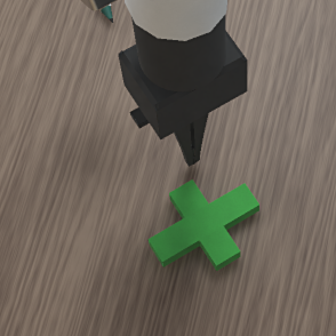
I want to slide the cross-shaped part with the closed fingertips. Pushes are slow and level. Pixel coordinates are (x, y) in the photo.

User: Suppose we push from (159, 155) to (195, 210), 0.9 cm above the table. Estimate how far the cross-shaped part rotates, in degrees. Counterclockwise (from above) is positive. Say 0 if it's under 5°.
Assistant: 0
